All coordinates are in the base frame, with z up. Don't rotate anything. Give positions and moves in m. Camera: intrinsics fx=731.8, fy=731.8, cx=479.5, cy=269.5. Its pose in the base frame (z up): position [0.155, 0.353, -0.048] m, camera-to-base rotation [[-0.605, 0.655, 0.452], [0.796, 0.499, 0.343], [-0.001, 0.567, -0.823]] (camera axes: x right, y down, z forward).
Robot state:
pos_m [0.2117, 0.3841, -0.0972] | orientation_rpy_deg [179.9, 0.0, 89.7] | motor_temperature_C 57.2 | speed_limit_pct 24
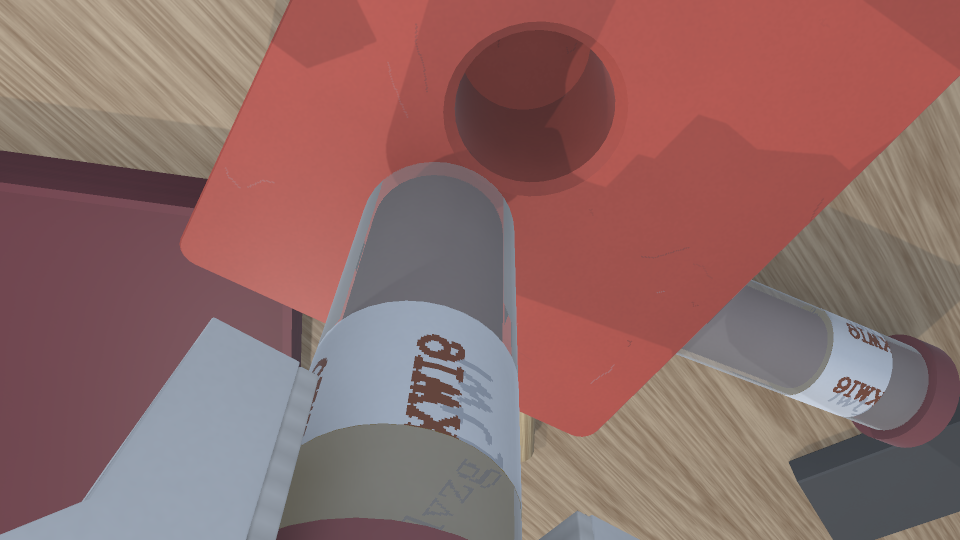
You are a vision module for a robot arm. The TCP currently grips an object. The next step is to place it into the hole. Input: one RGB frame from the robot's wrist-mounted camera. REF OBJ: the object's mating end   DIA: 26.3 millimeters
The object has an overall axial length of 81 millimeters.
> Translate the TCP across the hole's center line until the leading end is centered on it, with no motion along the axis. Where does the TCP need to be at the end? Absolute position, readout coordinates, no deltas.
[0.1879, 0.3869, -0.0972]

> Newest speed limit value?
24%
